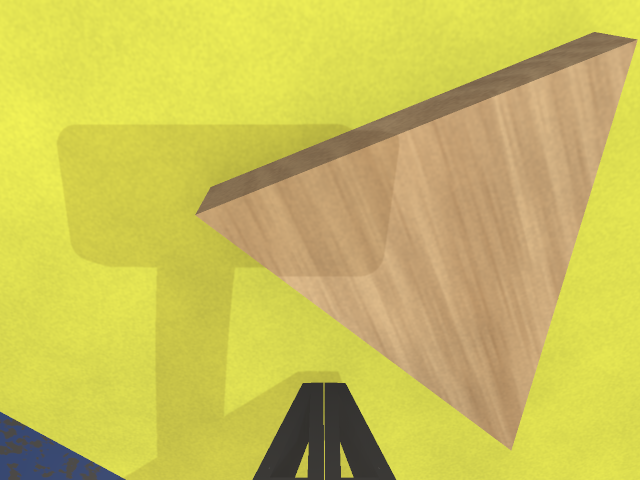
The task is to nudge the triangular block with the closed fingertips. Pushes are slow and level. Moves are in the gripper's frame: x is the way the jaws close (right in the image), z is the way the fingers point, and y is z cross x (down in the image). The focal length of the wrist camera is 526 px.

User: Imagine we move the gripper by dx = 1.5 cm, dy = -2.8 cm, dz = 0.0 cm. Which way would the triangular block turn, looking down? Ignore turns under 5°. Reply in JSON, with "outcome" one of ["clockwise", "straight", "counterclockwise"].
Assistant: {"outcome": "straight"}

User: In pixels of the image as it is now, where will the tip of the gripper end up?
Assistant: (406, 286)

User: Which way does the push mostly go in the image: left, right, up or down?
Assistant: up

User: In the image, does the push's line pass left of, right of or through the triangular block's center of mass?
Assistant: Through it
